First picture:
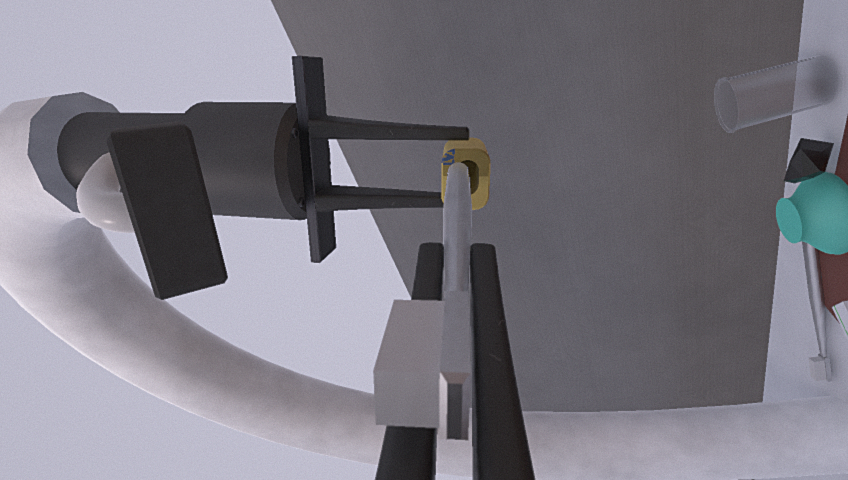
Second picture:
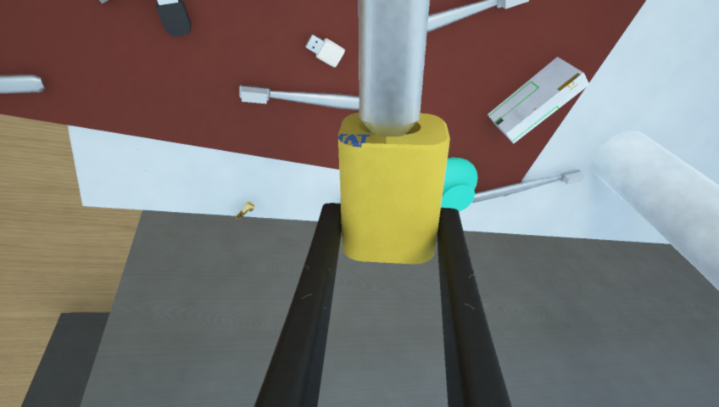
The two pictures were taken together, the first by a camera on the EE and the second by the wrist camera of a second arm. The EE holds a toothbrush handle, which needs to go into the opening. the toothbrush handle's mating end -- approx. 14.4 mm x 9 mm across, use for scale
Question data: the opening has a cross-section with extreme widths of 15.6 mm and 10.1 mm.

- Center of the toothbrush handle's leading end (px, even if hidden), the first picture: (458,177)
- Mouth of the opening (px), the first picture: (467,177)
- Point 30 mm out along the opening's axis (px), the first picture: (468,194)
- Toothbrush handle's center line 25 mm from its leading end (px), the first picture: (457,190)
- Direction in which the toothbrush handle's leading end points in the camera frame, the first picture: [0.07, -0.34, 0.94]
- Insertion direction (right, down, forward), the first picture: [0.07, -0.34, 0.94]
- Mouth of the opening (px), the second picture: (389,125)
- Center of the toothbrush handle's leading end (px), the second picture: (388,131)
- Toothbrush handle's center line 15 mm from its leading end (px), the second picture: (391,69)
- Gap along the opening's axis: 0.02 cm
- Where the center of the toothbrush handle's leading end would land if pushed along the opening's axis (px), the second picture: (388,132)
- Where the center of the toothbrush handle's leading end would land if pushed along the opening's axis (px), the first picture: (458,177)

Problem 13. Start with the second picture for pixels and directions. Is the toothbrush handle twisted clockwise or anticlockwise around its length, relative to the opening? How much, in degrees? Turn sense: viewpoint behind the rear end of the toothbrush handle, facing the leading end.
0°

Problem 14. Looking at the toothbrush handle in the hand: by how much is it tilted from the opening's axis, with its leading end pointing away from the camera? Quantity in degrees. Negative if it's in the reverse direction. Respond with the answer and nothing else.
0

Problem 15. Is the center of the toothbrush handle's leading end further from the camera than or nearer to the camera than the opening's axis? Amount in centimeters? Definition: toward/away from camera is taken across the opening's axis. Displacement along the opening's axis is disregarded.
0.40 cm nearer

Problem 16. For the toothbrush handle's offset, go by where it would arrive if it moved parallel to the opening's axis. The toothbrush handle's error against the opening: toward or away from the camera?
Toward
